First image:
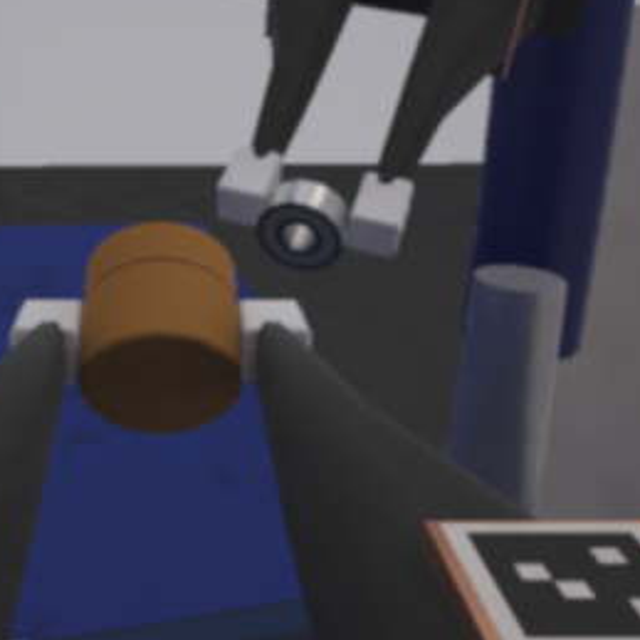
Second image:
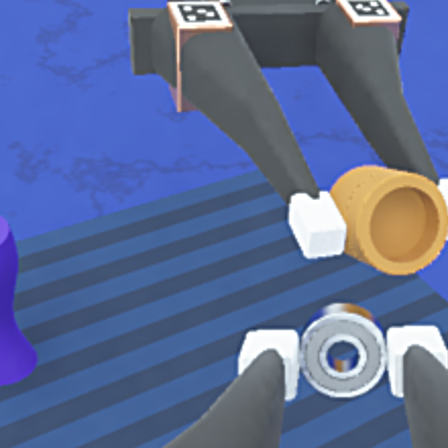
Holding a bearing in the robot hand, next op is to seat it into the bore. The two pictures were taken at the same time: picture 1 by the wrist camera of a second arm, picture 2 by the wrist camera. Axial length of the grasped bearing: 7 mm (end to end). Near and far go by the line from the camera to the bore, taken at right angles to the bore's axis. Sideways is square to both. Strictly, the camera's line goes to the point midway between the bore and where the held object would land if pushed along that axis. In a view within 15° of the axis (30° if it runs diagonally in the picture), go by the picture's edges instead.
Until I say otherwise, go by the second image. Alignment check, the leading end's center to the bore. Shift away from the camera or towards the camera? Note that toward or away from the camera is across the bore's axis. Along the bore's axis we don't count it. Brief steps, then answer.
The second image: leading end at [342, 344], bore at [405, 225]
The first image: leading end at [298, 237], bore at [160, 275]
Let g be the gap along the axis, d the offset away from the second image's camera, and s the offset downward in the second image
s ≈ 30.1 mm
In the second image it looks -3.9 mm out along the axis: 0.45 g + 0.88 d - 0.15 s = -3.9
In the first image it looks 7.7 mm out along the axis: 0.71 g - 0.38 d - 0.59 s = 7.7
Solving: g = 28.4 mm, d = -13.8 mm
Final answer: Away
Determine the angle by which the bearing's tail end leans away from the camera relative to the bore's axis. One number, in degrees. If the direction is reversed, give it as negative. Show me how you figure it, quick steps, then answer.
Leading end at [342, 344]
10 mm back along its center line: [343, 360]
If it were straight, that would be at [360, 359]
The difference has a component of 13.5 px towards the camera
At about 4.53 px/mm, that's 13.5 / 4.53 = 3.0 mm
Its tail end leans asin(3.0 / 10) = 17° that way, so its leading end points away from the camera
Final answer: -17
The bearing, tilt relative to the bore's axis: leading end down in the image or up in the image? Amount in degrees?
Up, 11°
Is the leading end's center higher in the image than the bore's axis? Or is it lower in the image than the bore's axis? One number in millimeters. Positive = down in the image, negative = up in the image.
30.1
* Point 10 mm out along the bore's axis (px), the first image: [160, 234]
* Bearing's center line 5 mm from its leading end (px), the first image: [304, 221]
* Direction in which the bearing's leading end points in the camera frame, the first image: [-0.35, 0.68, -0.65]
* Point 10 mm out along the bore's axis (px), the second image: [423, 231]
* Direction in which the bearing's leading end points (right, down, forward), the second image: [0.01, -0.29, 0.96]
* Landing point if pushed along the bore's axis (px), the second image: [300, 311]
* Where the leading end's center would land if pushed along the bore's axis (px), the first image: [314, 343]
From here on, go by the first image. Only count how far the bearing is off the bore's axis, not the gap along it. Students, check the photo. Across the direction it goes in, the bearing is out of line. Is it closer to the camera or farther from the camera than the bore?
Farther
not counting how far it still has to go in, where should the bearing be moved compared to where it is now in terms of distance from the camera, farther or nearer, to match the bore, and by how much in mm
nearer, 20.7 mm
